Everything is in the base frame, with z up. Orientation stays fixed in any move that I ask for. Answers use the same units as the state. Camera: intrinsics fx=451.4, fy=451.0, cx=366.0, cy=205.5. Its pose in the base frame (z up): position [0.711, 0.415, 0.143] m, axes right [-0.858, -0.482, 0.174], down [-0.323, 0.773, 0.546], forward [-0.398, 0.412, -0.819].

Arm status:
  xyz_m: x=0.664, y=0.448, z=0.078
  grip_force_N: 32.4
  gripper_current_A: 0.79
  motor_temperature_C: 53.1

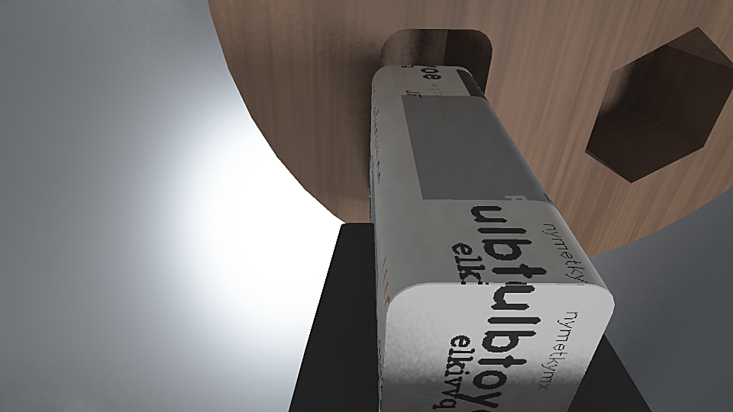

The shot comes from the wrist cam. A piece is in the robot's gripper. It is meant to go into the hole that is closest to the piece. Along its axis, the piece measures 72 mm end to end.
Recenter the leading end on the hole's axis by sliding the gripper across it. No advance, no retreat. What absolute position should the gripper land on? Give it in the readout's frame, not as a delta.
x=0.663, y=0.442, z=0.078
